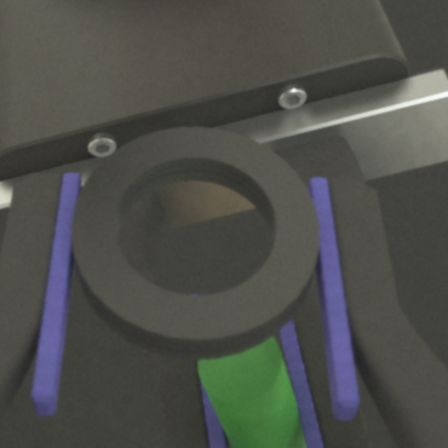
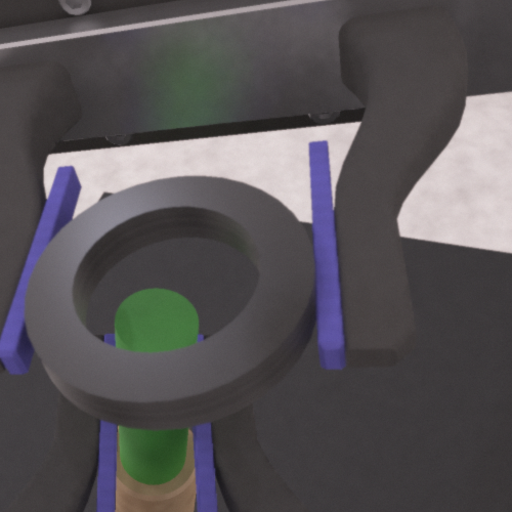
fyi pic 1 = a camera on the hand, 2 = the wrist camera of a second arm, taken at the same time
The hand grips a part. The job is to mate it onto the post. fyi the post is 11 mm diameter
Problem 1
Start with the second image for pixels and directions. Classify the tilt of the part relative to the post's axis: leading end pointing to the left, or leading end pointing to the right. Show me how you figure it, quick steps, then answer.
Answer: Leading end at (174, 303)
10 mm back along its center line: (153, 239)
If it were straight, that would be at (177, 240)
The difference has a component of 24.3 px to the left
At about 10.17 px/mm, that's 24.3 / 10.17 = 2.4 mm
Its back end leans asin(2.4 / 10) = 14° that way, so its leading end points to the right
Final answer: Right
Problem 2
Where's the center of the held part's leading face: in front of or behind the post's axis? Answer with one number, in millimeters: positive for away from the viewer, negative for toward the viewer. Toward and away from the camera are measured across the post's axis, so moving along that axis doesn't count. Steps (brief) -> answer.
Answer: The second image: leading end at (174, 303), post at (156, 321)
The first image: leading end at (194, 244), post at (239, 360)
Let g be the gap along the axis, d the offset away from the second image's camera, and s the offset to the right in the second image
s ≈ 2.0 mm
In the second image it looks 1.9 mm out along the axis: 0.6 g + 0.8 d - 0.01 s = 1.9
In the first image it looks 14.5 mm out along the axis: 0.46 g - 0.86 d + 0.21 s = 14.5
Solving: g = 14.6 mm, d = -8.6 mm
Final answer: -8.6
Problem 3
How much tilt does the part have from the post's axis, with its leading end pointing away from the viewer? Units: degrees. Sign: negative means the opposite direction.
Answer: -1
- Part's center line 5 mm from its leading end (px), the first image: (195, 221)
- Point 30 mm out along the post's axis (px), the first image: (187, 229)
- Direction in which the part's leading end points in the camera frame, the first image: [-0.02, 0.75, 0.66]
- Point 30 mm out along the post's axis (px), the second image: (161, 141)
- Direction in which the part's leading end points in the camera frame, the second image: [0.24, 0.73, 0.64]
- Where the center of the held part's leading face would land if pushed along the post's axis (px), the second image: (169, 378)
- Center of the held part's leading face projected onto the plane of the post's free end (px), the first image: (217, 303)
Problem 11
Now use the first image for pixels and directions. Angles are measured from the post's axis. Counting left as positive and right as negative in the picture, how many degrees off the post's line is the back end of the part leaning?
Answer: -13°
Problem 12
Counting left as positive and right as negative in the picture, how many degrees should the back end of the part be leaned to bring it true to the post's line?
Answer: 13°
